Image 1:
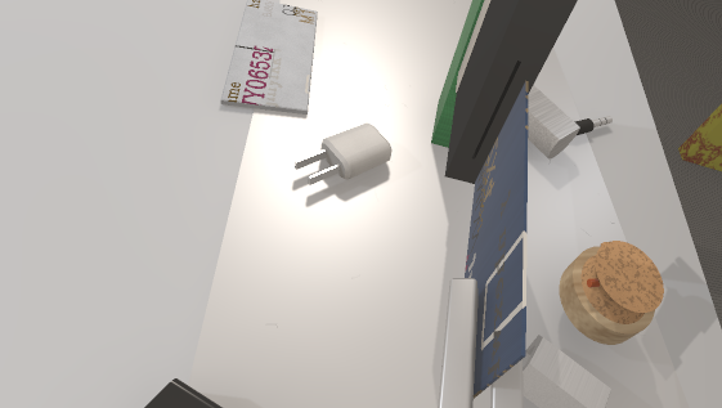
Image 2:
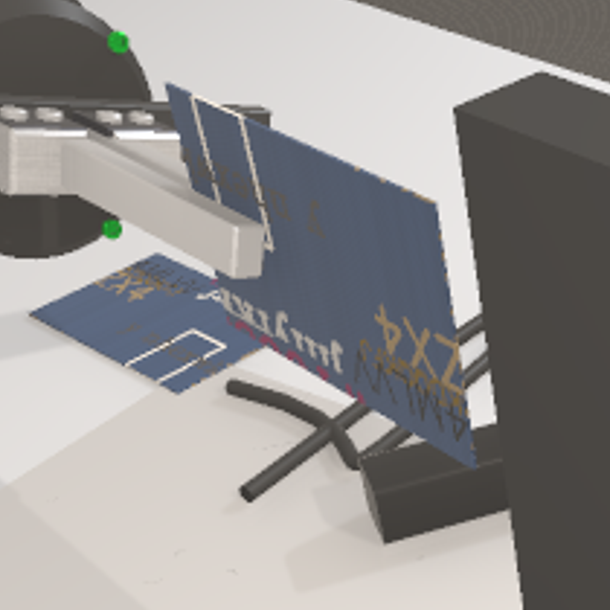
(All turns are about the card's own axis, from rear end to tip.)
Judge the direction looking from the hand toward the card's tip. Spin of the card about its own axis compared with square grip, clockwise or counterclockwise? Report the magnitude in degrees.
clockwise, 20°
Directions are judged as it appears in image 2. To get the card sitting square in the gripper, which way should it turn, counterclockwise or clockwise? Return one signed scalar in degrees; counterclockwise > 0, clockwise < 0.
-20
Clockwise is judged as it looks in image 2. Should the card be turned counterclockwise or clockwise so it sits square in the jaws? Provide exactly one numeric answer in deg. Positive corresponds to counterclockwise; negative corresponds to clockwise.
-20
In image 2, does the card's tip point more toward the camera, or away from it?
toward
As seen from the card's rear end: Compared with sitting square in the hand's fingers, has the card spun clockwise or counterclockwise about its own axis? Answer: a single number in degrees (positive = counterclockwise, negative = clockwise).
-20
